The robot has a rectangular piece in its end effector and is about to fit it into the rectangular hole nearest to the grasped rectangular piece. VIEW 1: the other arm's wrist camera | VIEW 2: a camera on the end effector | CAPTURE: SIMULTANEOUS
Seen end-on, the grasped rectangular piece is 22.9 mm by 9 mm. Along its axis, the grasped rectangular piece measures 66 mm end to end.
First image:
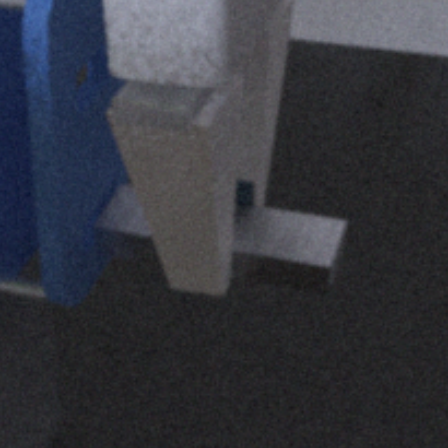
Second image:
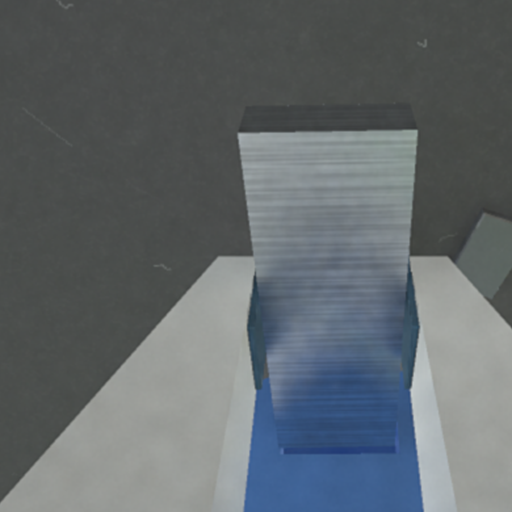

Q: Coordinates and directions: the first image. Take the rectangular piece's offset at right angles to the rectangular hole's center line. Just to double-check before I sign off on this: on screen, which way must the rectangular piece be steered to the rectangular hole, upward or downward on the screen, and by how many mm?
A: Downward, 0.9 mm
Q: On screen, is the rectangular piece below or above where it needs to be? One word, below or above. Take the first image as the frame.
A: above
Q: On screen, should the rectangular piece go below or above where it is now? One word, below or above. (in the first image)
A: below
